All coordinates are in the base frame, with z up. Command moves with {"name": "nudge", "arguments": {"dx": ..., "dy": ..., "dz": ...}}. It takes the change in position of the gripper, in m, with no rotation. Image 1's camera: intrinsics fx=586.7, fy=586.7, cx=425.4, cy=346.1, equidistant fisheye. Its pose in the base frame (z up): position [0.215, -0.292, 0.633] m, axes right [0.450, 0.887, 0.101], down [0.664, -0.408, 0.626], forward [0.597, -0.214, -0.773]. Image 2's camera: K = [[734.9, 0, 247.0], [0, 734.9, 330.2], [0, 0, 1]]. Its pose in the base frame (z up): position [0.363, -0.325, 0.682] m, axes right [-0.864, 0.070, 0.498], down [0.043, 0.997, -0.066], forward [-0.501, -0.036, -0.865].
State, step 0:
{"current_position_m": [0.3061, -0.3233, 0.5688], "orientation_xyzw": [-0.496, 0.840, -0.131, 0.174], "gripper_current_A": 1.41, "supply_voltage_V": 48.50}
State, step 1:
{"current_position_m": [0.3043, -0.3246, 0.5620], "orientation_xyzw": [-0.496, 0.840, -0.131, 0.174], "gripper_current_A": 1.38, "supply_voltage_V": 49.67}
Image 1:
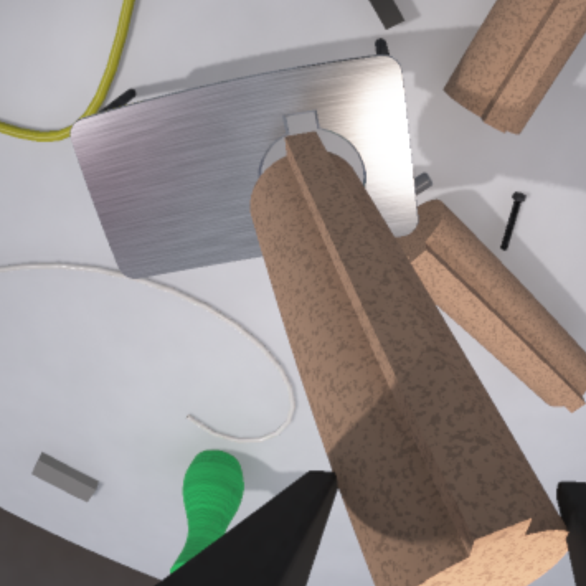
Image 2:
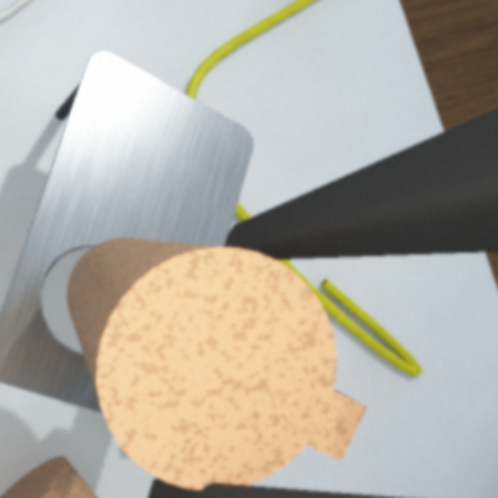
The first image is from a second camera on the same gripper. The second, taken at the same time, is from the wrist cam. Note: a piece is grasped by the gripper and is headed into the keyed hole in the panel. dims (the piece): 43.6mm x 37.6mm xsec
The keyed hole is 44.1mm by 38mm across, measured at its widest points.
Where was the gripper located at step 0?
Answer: [0.3061, -0.3233, 0.5688]
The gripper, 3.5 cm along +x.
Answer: {"name": "nudge", "arguments": {"dx": 0.0350, "dy": 0.0000, "dz": 0.0000}}
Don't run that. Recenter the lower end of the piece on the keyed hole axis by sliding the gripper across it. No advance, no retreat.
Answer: {"name": "nudge", "arguments": {"dx": 0.0019, "dy": -0.0008, "dz": 0.0000}}
